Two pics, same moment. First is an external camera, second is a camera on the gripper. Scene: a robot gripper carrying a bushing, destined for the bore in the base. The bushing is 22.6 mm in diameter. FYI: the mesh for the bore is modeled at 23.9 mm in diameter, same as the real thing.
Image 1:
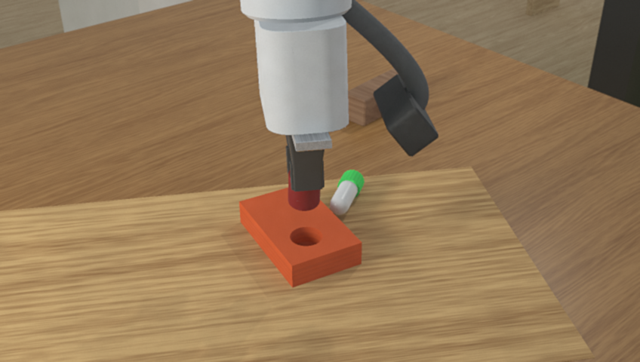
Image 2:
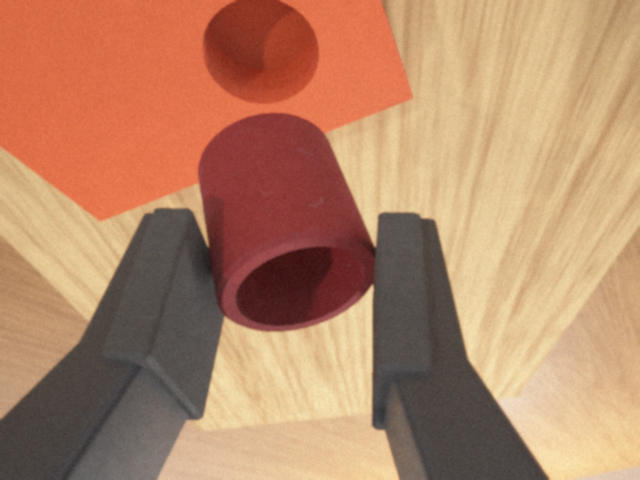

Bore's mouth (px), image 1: (306, 236)
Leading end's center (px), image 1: (303, 199)
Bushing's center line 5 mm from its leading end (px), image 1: (304, 194)
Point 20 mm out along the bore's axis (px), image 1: (305, 213)
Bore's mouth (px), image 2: (261, 55)
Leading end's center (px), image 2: (267, 170)
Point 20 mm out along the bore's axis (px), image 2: (261, 116)
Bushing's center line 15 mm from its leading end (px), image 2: (286, 237)
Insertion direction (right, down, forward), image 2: [-0.08, -0.79, 0.61]
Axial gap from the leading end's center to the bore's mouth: 33 mm
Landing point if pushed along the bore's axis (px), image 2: (266, 60)
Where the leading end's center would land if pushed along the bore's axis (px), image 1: (304, 237)
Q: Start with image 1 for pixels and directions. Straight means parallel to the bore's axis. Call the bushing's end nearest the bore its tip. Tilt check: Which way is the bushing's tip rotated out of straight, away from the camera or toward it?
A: The tip is rotated 11° away from the camera.
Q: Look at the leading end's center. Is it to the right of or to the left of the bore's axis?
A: Left
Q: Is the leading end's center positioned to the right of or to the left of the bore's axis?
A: Left
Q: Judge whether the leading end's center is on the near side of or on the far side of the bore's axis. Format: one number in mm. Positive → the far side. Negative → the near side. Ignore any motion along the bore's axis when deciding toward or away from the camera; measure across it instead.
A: -1
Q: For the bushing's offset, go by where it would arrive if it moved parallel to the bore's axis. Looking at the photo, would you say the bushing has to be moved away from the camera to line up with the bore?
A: Yes
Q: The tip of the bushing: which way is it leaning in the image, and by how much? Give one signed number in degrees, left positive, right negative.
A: 2°
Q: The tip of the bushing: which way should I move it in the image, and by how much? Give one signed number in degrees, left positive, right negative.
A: -2°
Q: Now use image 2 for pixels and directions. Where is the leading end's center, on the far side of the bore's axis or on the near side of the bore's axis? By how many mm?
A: Far side, 1 mm
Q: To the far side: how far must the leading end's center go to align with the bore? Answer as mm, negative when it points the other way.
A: -1
